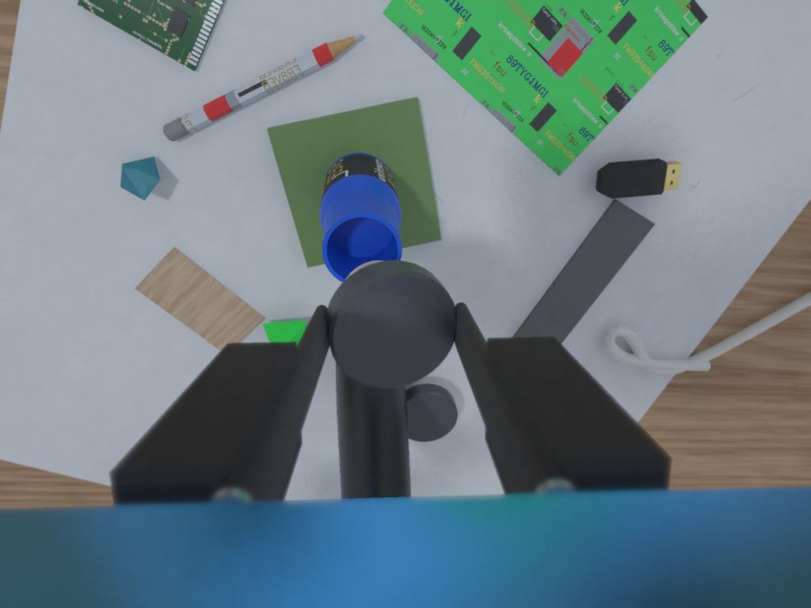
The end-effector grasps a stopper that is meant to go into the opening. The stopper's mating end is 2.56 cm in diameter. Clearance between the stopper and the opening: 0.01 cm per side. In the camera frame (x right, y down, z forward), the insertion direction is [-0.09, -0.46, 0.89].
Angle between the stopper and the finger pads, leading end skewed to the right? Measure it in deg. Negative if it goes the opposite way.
-12
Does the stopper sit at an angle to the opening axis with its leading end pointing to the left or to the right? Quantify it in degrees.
9° left
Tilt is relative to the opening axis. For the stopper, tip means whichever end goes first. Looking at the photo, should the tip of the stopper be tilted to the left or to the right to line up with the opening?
To the right.
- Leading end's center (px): [376, 294]
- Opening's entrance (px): [362, 251]
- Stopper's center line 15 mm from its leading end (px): [387, 315]
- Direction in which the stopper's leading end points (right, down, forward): [-0.24, -0.42, 0.87]
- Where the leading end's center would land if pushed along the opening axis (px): [372, 251]
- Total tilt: 9°
